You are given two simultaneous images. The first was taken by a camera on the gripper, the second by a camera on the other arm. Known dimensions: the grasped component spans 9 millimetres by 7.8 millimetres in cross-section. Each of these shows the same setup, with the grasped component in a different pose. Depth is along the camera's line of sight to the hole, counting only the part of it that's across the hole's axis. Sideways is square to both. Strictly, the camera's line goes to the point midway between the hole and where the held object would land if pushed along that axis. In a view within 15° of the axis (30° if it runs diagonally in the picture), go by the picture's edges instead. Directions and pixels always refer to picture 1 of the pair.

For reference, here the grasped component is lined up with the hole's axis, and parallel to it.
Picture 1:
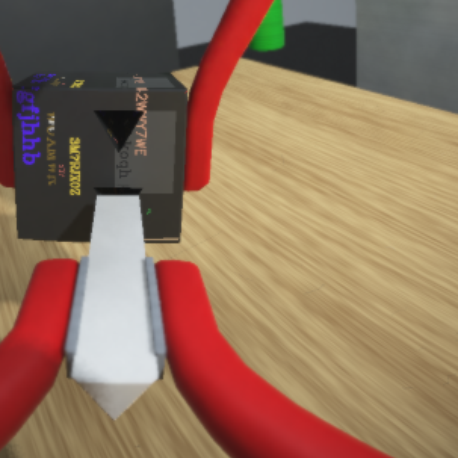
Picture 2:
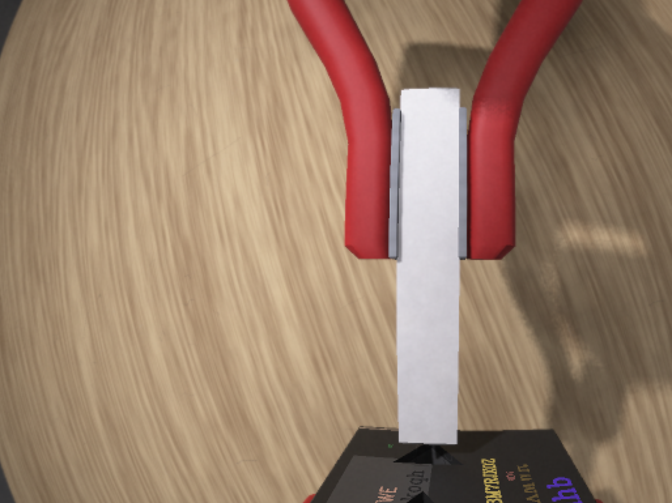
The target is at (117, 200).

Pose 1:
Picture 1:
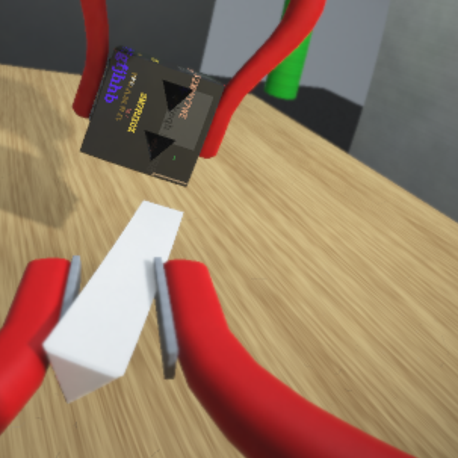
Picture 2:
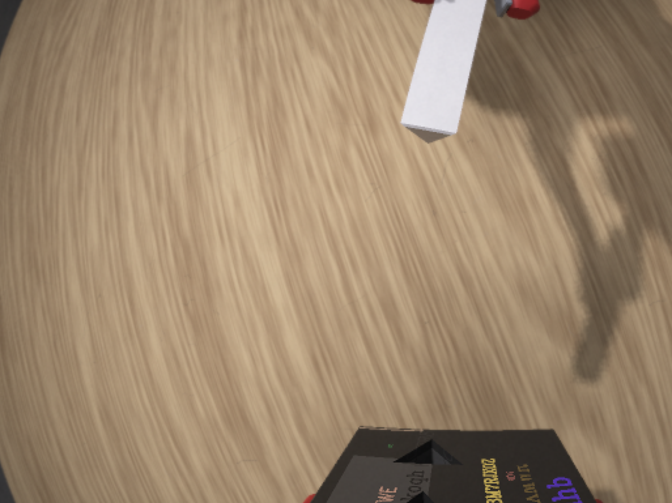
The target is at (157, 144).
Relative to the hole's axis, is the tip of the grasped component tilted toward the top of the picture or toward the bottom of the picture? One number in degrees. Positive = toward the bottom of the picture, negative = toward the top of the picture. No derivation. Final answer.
3
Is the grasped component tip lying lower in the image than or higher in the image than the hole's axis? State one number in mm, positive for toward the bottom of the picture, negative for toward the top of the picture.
3
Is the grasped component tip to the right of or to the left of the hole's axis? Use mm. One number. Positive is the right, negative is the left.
0
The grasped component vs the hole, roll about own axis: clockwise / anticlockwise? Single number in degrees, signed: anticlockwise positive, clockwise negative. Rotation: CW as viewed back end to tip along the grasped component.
4

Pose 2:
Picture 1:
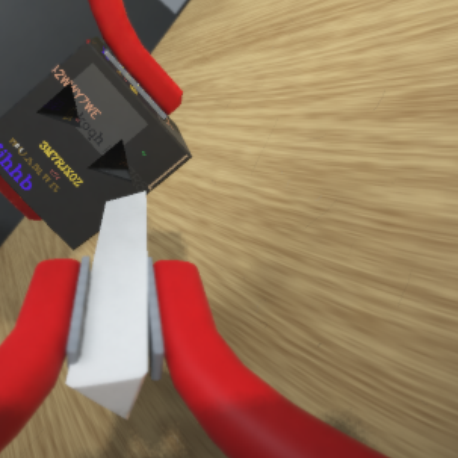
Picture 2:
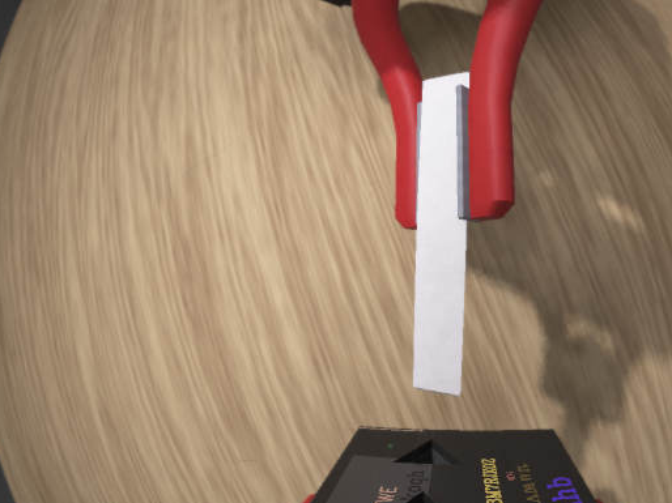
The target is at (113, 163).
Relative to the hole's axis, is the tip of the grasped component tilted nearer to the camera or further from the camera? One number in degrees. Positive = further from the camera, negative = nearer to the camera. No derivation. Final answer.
0
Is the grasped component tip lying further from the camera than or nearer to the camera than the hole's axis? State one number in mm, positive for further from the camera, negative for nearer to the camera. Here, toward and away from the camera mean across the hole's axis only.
7
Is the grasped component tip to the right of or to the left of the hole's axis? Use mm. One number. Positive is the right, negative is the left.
4
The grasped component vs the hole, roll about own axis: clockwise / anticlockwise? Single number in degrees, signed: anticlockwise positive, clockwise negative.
-24

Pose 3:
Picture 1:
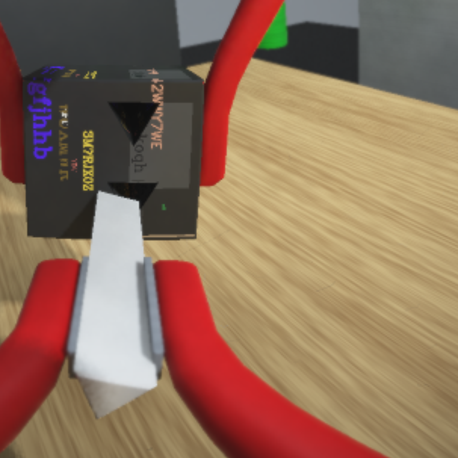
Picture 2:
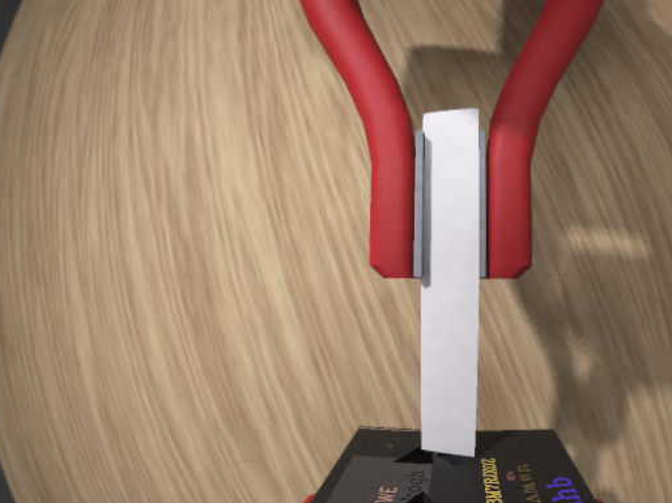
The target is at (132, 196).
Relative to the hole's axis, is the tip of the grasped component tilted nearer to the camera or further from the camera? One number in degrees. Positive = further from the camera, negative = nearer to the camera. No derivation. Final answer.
0
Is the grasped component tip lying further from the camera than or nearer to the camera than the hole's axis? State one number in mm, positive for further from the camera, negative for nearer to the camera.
2
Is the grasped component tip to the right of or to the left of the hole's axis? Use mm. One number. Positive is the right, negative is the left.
-4
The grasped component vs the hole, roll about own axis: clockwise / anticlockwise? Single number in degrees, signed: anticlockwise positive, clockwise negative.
-15

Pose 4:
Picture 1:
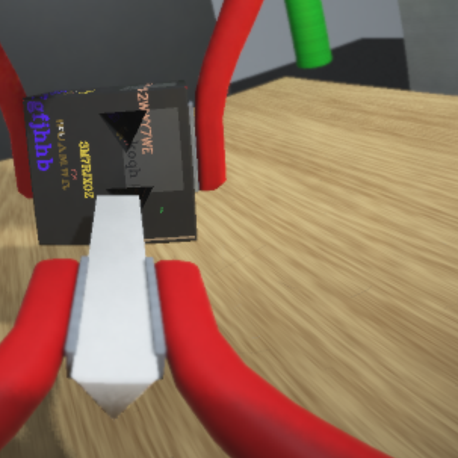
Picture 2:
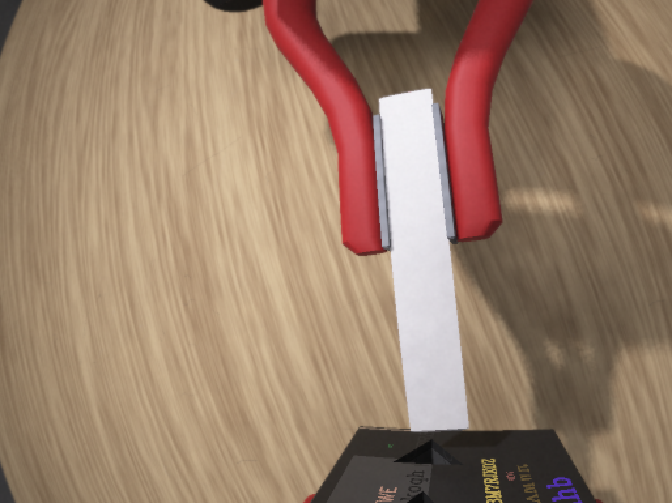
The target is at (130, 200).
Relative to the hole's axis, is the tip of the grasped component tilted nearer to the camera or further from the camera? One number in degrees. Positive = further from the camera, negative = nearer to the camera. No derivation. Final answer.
-2
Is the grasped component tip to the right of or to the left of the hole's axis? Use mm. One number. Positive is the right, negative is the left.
-2
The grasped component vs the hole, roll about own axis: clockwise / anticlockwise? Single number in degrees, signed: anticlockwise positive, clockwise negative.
-6

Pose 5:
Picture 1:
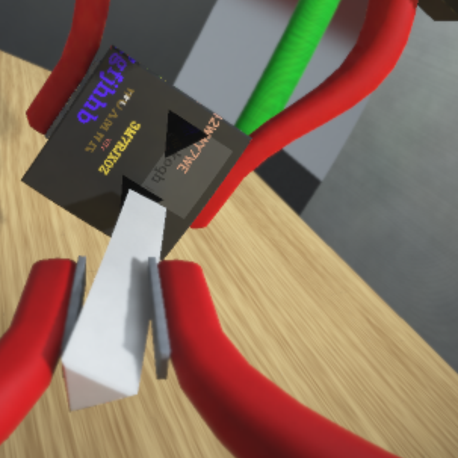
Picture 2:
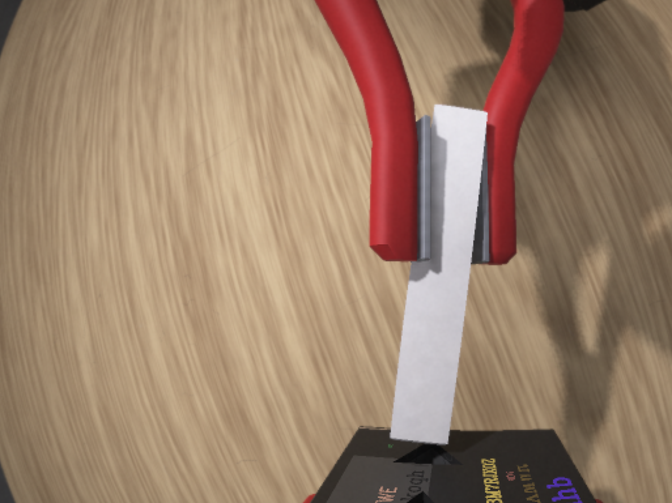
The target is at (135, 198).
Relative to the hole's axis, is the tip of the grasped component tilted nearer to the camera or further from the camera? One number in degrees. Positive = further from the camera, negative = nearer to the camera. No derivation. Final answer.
-1
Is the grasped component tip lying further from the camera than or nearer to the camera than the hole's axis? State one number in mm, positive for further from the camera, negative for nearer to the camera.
1
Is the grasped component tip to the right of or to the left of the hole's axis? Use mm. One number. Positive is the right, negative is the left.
1
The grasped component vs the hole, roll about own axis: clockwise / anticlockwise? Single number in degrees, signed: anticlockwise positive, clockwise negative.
6
